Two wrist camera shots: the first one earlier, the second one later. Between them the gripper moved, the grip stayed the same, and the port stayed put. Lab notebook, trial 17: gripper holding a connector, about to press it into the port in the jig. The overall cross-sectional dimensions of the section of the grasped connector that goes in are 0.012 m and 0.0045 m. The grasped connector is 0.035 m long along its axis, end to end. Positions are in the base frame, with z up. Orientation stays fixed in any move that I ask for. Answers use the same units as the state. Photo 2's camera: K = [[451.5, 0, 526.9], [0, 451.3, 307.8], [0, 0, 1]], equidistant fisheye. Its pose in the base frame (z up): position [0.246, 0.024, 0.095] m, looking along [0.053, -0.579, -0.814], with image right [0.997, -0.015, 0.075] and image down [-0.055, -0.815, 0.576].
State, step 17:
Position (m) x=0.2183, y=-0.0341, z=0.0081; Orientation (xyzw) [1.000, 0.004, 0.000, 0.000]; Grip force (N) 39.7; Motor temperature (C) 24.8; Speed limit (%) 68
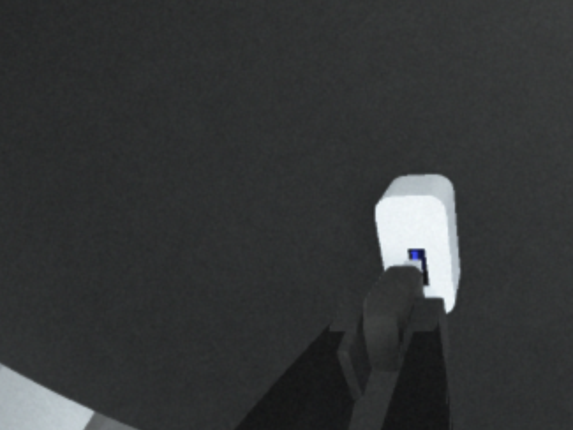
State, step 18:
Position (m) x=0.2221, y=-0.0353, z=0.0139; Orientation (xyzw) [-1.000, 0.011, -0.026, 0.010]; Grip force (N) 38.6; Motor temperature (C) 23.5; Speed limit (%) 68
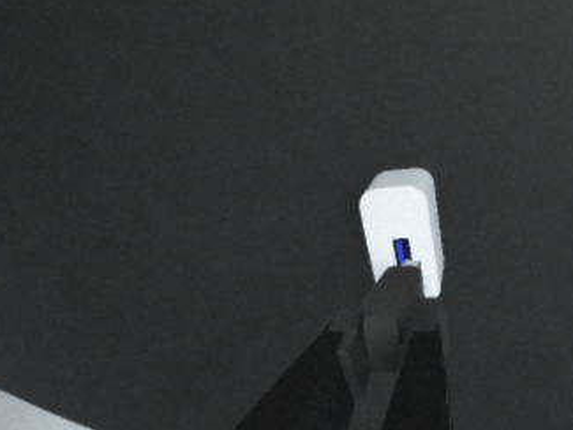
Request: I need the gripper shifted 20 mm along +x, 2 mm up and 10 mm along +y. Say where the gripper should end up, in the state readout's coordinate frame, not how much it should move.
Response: x=0.2421, y=-0.0253, z=0.0159
